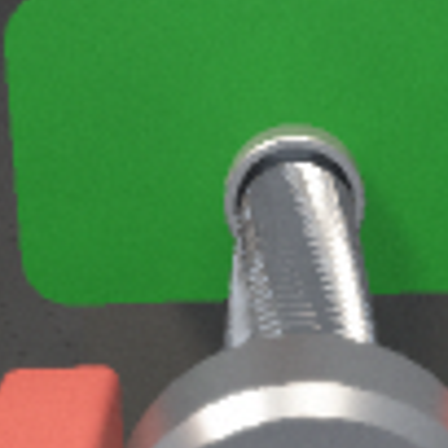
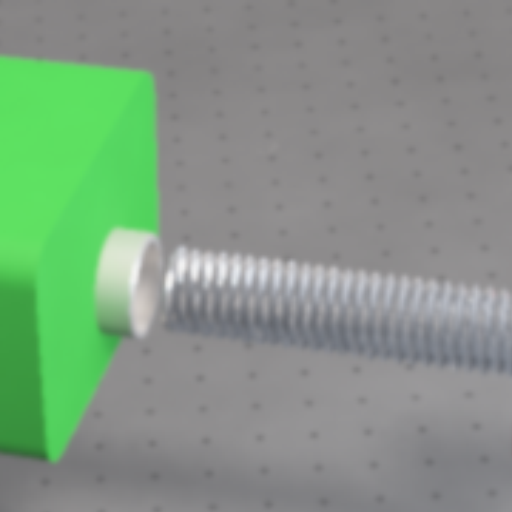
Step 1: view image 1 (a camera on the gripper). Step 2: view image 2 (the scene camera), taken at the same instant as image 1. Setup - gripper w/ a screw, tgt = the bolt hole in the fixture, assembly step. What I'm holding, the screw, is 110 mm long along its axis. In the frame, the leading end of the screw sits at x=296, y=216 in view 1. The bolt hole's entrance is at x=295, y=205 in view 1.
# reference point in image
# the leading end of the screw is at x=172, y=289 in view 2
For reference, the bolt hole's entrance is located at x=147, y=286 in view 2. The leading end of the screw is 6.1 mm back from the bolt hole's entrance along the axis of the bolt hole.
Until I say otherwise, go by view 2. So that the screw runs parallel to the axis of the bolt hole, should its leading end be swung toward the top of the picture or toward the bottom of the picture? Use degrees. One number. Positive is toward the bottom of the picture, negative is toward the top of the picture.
0
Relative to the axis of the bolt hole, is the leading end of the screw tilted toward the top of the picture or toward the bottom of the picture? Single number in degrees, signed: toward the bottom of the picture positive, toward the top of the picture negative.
0
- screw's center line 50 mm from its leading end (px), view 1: x=300, y=331
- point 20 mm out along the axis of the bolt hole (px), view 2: x=230, y=297
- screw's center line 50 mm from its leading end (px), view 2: x=385, y=318
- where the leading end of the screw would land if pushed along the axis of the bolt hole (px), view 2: x=147, y=286
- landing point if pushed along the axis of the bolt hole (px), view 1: x=296, y=205
